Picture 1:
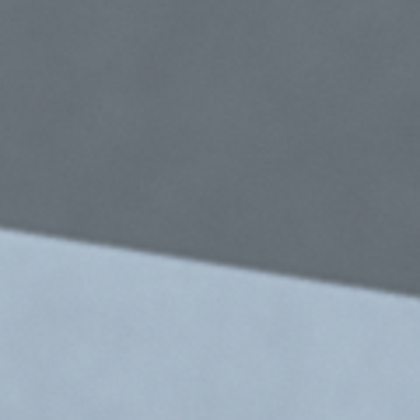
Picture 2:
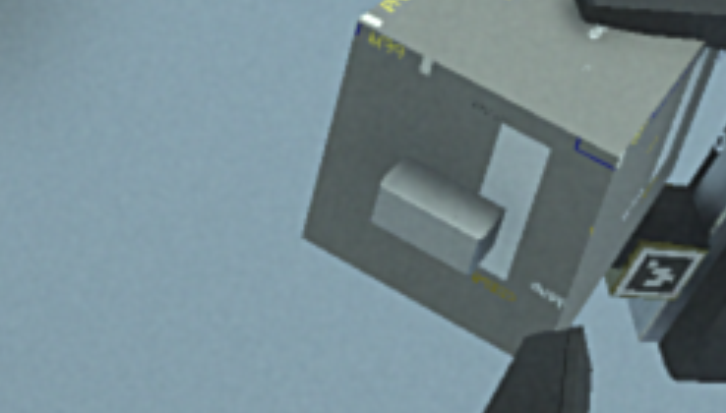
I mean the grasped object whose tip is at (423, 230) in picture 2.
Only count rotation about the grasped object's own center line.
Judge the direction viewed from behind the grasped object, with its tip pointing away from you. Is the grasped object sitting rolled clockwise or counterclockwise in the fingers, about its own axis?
clockwise
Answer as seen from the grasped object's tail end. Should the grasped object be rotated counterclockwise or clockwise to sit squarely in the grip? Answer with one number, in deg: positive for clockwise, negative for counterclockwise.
-9
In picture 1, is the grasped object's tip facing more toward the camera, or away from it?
away
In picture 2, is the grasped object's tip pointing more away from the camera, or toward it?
toward
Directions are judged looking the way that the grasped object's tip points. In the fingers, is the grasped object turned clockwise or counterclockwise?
clockwise
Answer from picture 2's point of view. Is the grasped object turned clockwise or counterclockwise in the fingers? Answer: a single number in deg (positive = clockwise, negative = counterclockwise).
-9
